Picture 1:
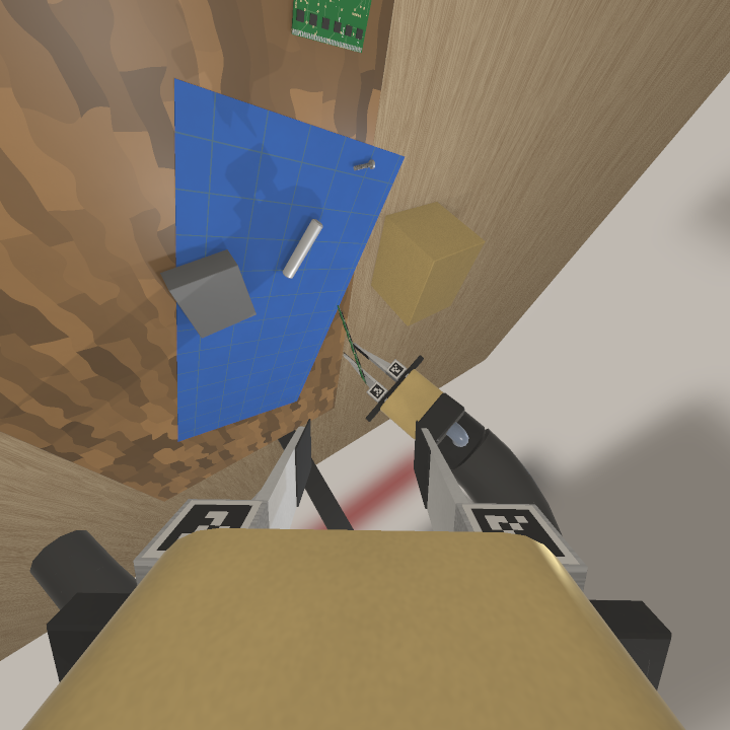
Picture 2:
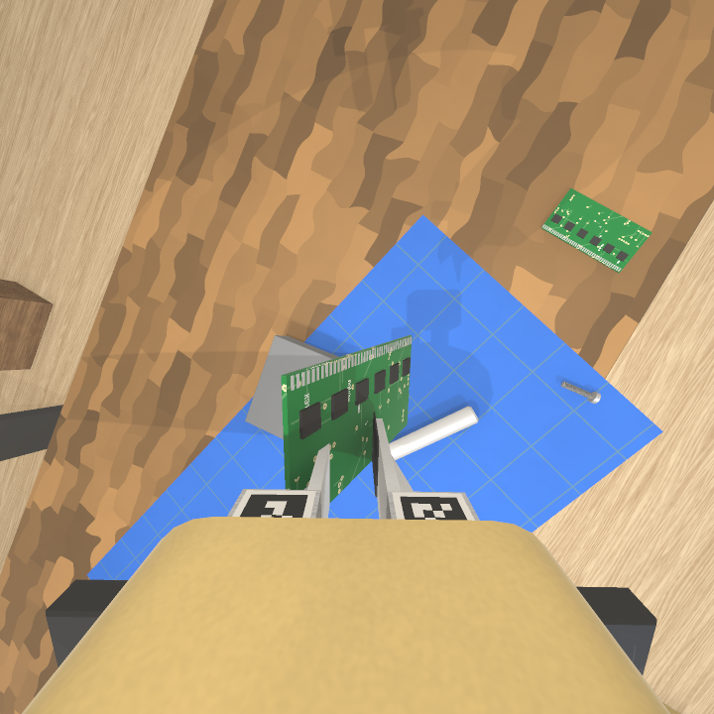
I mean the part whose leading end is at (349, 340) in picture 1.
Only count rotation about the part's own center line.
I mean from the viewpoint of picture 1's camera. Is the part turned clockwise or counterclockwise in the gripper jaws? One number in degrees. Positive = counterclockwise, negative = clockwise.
-30
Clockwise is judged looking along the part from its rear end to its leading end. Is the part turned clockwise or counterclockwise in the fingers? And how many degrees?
30° counterclockwise
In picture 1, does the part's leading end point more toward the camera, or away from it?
Toward
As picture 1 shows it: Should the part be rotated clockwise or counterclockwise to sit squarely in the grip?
Counterclockwise
